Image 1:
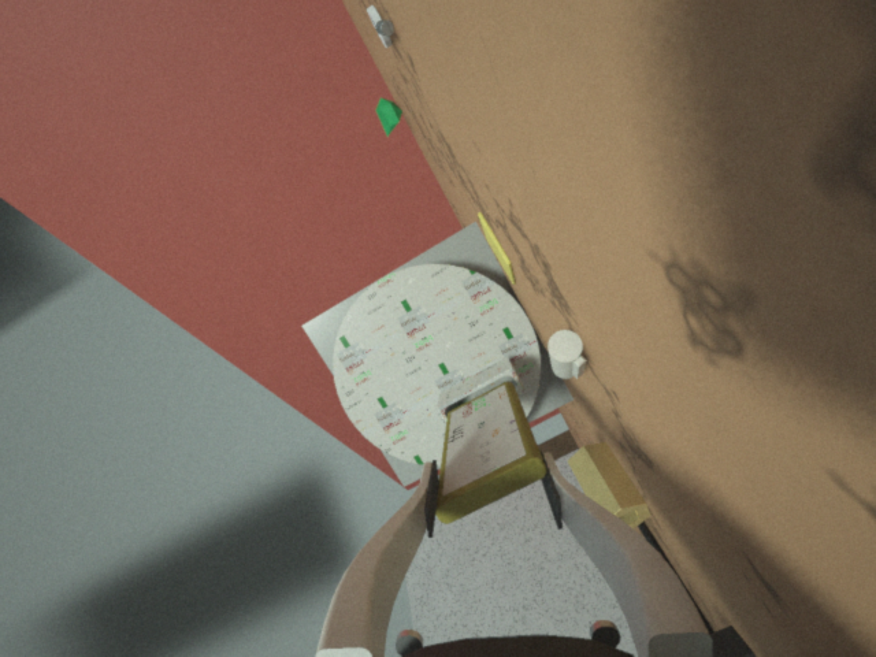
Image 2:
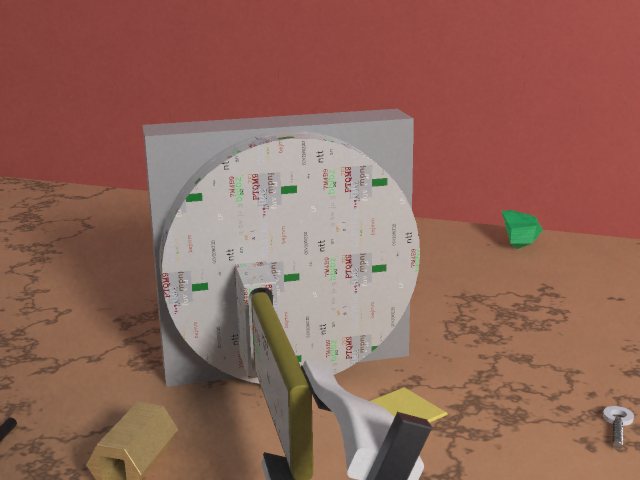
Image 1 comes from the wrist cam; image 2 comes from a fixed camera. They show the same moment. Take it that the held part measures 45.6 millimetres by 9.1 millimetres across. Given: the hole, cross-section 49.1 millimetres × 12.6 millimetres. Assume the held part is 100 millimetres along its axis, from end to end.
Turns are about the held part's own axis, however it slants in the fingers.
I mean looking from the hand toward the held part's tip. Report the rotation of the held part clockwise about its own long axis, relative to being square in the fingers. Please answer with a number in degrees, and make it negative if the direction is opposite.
-23.7
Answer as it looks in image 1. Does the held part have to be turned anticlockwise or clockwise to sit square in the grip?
clockwise
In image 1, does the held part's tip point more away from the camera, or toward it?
away
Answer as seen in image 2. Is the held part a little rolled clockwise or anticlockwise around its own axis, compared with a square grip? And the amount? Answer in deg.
23.7 degrees anticlockwise
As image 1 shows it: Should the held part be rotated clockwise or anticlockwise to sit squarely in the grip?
clockwise
